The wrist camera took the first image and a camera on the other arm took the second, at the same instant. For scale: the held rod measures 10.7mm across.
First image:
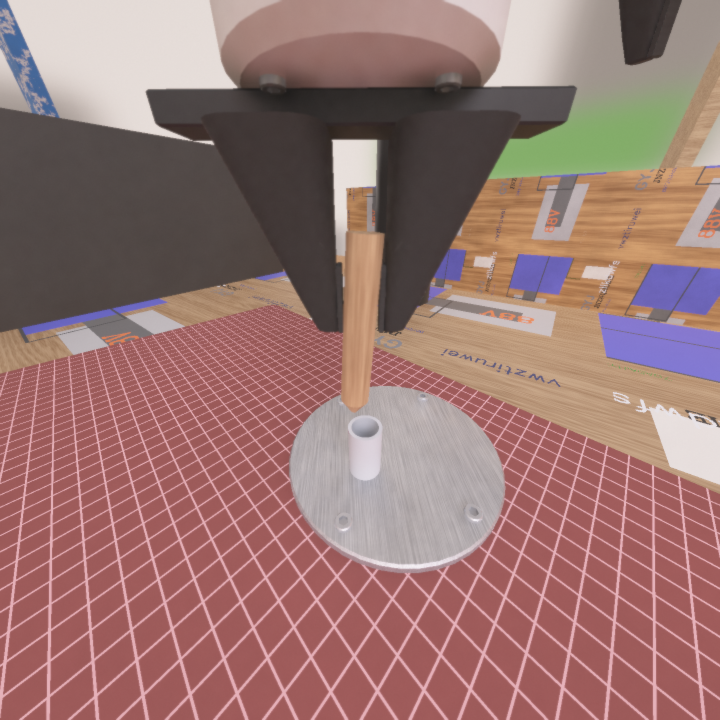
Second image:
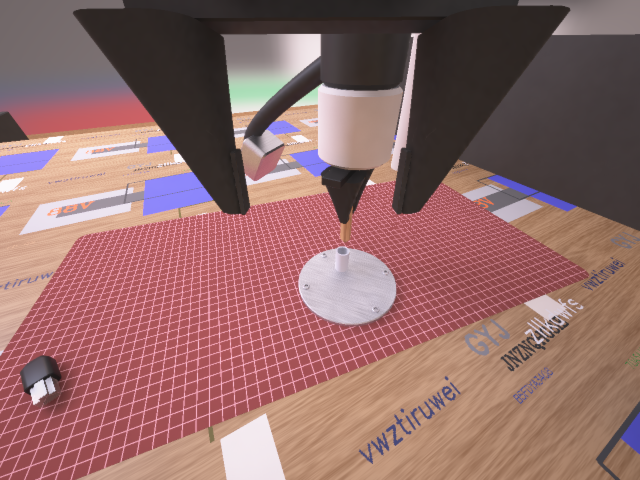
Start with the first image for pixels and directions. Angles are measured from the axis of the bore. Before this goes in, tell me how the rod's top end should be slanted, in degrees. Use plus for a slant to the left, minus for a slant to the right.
+4°
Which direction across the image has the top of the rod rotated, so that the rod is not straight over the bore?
Right
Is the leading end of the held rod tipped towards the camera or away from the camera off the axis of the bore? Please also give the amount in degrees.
0 deg
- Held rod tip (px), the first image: (354,410)
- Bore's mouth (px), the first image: (365,427)
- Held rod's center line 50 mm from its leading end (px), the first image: (361,285)
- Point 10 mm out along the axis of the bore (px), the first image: (365,408)
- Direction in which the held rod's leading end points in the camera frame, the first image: [-0.06, 0.86, 0.51]
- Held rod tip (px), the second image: (344,242)
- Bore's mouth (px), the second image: (342,250)
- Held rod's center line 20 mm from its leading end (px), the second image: (345,227)
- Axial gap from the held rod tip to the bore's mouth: 8.9 mm
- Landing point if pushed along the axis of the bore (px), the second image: (344,248)
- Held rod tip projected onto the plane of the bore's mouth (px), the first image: (354,426)
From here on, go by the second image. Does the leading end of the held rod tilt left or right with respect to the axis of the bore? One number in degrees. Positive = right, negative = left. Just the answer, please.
1
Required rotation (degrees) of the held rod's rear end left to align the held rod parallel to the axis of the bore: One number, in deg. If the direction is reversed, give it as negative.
-1
